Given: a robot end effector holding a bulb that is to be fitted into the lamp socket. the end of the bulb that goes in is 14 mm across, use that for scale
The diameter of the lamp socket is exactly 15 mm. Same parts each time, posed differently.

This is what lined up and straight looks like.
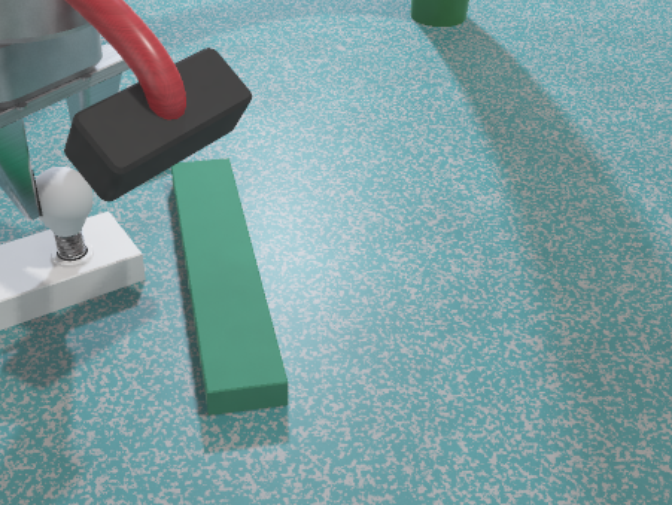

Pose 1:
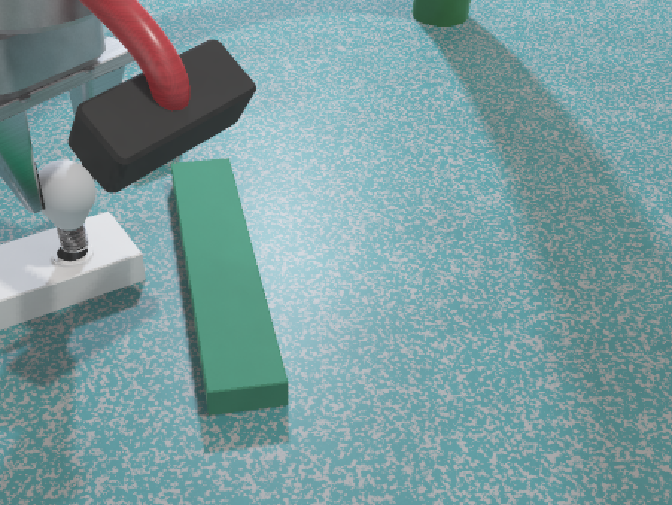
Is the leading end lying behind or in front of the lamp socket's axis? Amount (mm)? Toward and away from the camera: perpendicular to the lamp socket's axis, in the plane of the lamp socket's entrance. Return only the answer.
0.6 mm behind
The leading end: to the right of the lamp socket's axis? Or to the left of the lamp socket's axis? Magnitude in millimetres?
1.8 mm right
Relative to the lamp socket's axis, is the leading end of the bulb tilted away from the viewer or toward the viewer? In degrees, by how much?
0°
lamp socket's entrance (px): (72, 251)
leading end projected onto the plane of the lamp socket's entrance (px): (75, 250)

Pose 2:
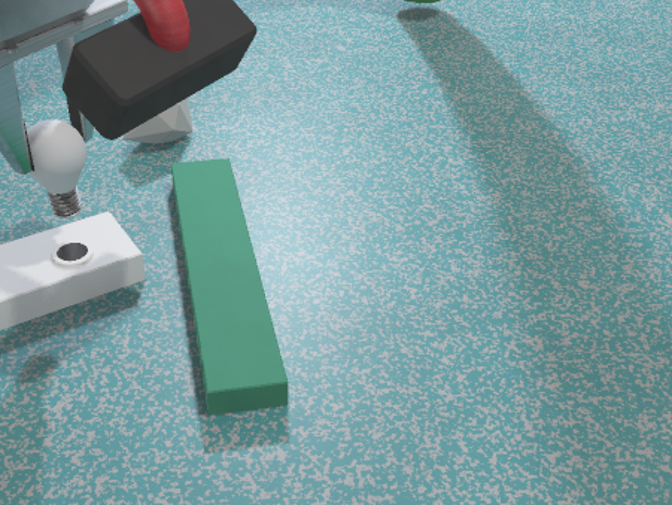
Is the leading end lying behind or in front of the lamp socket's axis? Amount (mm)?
1.1 mm in front
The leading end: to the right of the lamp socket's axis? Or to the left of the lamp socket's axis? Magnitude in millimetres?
1.4 mm right
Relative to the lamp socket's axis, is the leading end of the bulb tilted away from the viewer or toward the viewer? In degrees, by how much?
0°
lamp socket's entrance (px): (72, 251)
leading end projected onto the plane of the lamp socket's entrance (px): (75, 252)

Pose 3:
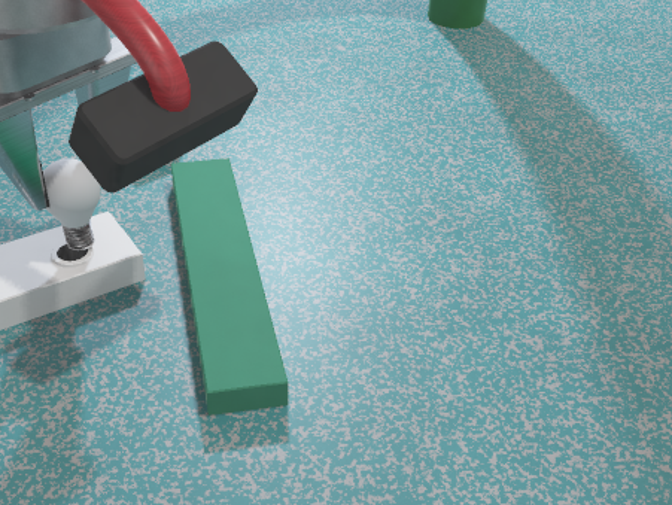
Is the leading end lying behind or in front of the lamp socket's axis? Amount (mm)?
3.4 mm behind
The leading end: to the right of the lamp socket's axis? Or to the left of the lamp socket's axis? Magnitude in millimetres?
4.8 mm right
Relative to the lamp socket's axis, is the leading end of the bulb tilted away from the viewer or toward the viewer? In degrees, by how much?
1° away
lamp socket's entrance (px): (72, 251)
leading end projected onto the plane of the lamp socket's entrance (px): (81, 246)

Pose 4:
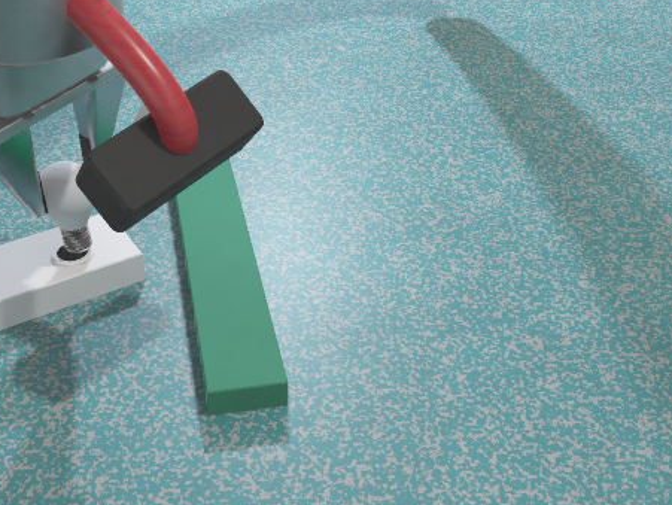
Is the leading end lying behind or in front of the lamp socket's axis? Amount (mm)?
1.4 mm behind
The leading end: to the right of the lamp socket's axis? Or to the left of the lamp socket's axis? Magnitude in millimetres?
3.7 mm right
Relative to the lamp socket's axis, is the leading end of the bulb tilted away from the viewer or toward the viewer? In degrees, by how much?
1° away
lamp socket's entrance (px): (72, 251)
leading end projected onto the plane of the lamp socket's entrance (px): (79, 248)

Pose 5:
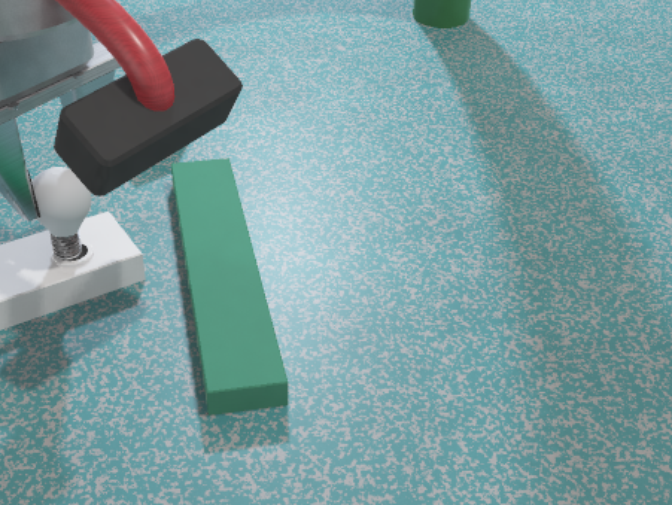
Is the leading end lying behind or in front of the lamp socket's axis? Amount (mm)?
0.7 mm in front
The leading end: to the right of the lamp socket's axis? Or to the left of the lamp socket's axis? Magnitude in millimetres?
2.2 mm left
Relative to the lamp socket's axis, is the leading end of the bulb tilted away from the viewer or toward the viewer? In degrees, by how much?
1° away
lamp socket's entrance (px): (72, 251)
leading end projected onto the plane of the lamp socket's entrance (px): (68, 253)

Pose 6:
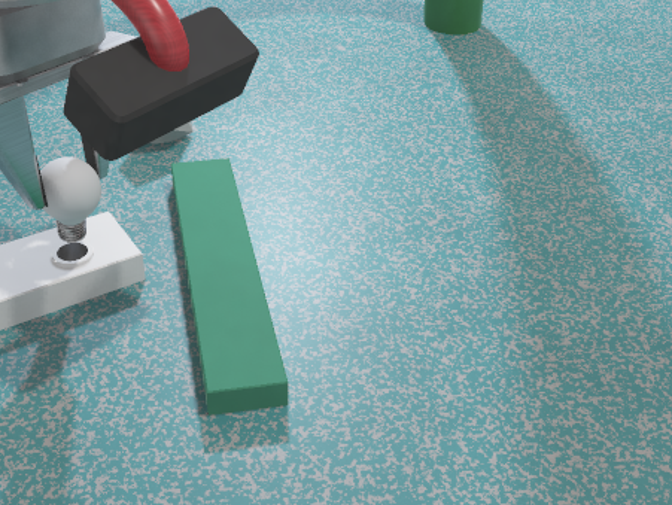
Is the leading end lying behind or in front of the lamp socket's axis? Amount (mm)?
2.3 mm in front
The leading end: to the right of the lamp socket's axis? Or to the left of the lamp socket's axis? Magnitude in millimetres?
1.7 mm right
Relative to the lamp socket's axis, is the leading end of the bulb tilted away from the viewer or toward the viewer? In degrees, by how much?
18° away
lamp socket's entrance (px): (72, 251)
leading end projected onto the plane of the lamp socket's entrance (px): (76, 253)
